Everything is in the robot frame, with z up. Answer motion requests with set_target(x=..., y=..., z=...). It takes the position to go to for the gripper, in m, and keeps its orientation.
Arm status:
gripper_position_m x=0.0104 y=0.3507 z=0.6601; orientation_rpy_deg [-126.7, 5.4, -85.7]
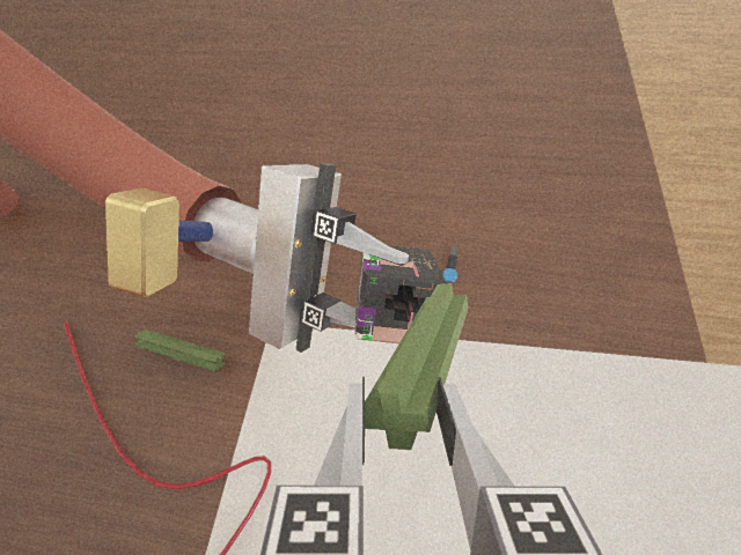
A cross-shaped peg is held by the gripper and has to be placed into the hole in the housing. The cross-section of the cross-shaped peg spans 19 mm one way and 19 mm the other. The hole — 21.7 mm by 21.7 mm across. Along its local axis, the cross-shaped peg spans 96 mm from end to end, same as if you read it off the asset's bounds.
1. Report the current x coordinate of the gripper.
0.0104

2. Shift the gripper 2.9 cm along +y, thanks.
set_target(x=0.0104, y=0.3797, z=0.6601)
